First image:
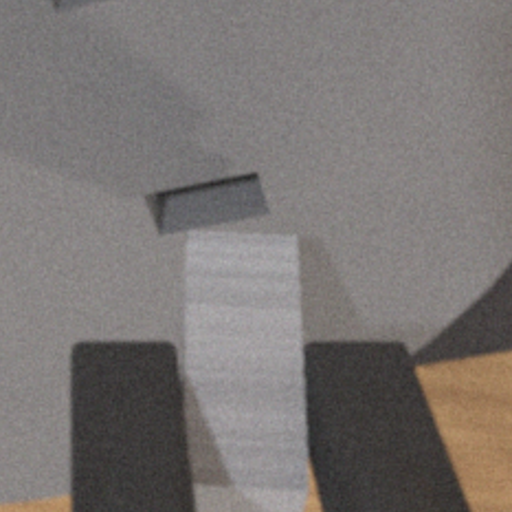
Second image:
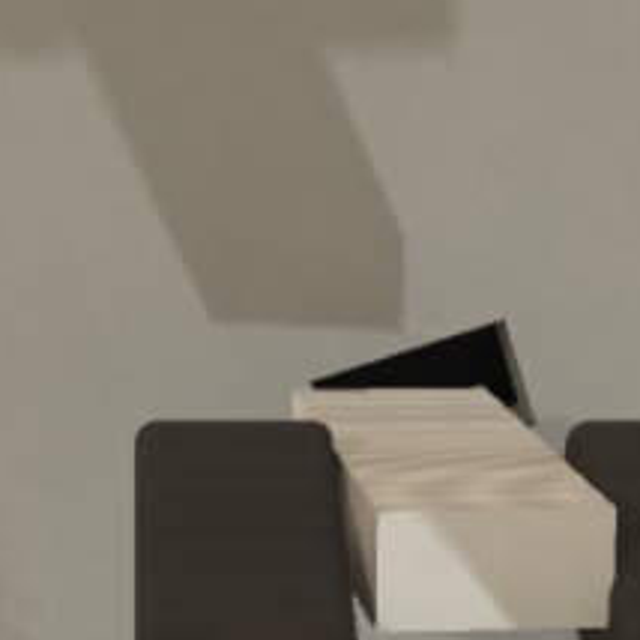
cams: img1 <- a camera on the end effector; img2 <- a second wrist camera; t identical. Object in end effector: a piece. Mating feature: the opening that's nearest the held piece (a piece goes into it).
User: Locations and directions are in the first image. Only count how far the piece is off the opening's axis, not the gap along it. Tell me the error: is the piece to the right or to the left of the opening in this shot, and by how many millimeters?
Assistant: To the right, 2.8 millimeters
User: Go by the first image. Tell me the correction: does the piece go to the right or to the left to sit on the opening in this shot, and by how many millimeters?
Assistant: To the left, 2.8 millimeters
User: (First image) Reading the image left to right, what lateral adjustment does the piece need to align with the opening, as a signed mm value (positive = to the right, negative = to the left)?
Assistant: -2.8 mm
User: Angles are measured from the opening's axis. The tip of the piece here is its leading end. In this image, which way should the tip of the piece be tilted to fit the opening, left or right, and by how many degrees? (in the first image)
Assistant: Left, 3 degrees
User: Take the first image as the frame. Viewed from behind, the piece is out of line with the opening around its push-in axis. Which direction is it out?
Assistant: Clockwise
